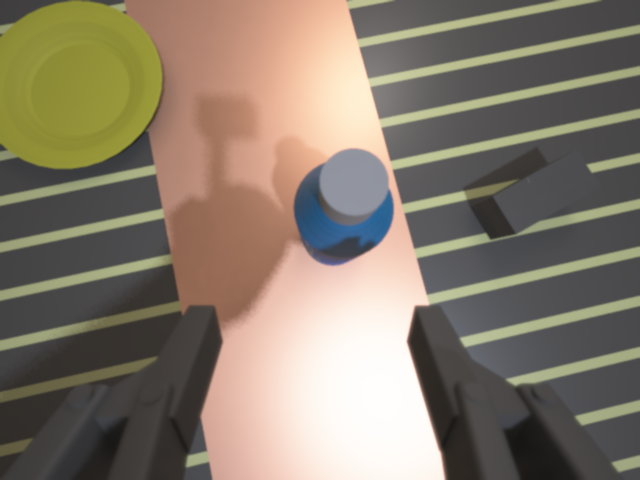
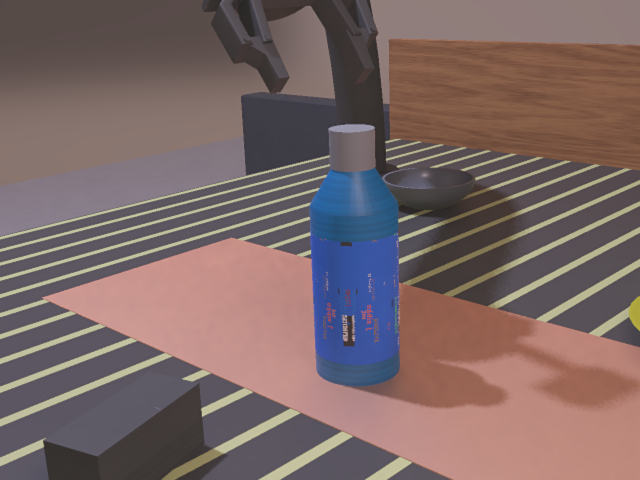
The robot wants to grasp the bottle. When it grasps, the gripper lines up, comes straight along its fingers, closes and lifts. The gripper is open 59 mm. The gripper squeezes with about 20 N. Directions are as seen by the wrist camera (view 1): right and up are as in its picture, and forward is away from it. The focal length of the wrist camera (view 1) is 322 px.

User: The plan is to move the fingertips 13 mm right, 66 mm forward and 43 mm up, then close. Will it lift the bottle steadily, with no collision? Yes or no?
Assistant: Yes

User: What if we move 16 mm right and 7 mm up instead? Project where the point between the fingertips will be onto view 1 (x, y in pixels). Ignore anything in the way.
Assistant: (366, 300)

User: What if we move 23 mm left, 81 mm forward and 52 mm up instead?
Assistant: (276, 194)

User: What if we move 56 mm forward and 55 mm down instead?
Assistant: (316, 407)

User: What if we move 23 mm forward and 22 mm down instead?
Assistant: (316, 367)

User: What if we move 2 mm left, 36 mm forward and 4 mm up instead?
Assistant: (312, 293)

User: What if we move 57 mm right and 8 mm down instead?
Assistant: (499, 350)

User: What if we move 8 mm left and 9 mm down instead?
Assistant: (290, 353)

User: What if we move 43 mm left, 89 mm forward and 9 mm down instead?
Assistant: (244, 300)
